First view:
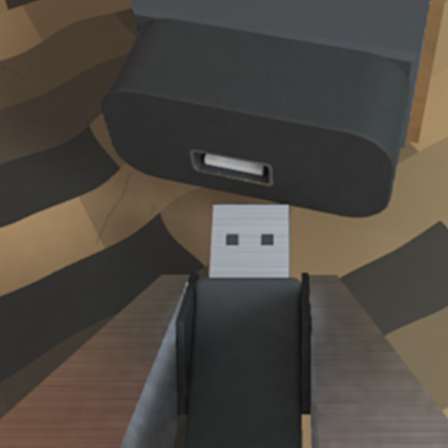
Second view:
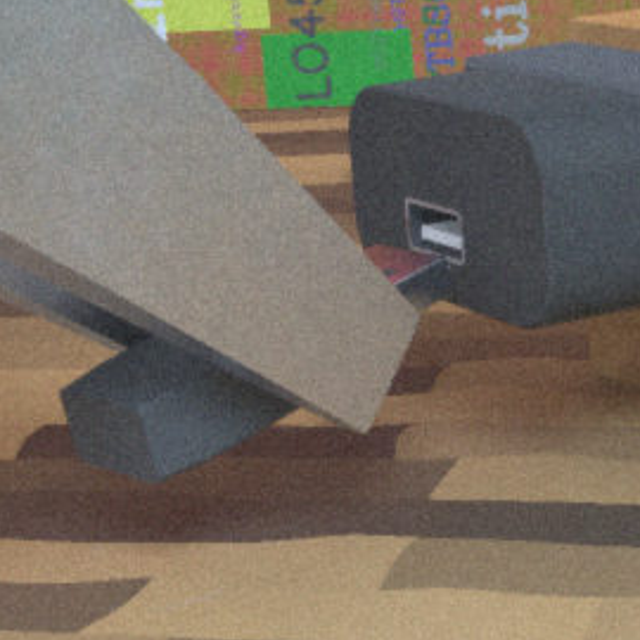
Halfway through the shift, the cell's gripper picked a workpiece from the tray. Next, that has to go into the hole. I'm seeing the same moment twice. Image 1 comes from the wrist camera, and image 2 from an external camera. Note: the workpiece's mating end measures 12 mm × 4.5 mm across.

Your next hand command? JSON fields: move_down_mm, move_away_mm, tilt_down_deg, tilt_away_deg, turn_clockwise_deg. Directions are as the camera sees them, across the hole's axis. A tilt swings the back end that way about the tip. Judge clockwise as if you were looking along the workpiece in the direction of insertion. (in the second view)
{"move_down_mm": -3.6, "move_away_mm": 3.9, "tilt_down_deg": -15, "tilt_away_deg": 11, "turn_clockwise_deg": -2}
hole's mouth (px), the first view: (231, 167)
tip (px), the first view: (251, 208)
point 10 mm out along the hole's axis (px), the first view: (212, 220)
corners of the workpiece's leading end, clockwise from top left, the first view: (212, 203), (289, 203), (289, 213), (214, 213)
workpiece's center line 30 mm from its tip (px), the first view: (245, 416)
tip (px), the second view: (415, 267)
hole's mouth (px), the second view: (434, 230)
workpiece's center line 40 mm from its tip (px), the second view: (127, 425)
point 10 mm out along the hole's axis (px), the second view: (353, 245)
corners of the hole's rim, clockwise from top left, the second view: (407, 201), (459, 216), (462, 261), (410, 245)
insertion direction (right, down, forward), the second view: [0.88, -0.17, 0.44]
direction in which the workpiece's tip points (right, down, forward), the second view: [0.71, -0.40, 0.58]
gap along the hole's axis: 5.0 mm
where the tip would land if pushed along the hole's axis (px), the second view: (455, 260)
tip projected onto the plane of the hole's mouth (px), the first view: (260, 182)
